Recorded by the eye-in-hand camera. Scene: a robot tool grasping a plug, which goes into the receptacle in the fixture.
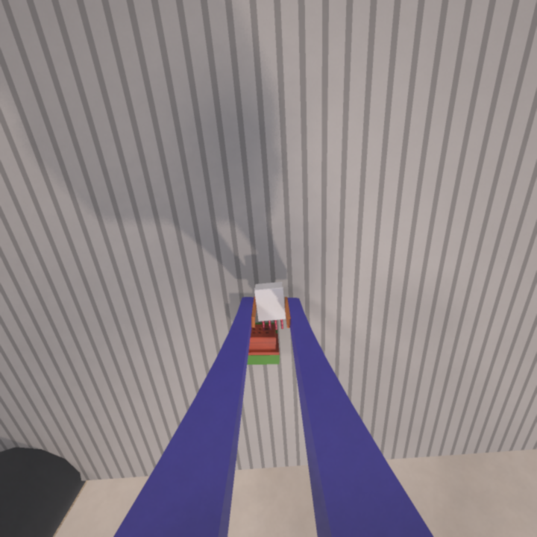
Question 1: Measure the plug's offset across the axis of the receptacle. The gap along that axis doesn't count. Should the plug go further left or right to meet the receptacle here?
left
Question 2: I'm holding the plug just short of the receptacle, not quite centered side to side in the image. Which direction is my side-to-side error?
Rightward.
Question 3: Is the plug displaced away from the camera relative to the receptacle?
Yes
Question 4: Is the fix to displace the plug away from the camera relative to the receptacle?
No
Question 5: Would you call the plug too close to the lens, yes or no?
No
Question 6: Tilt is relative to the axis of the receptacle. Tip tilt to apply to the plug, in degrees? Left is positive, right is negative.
+6°
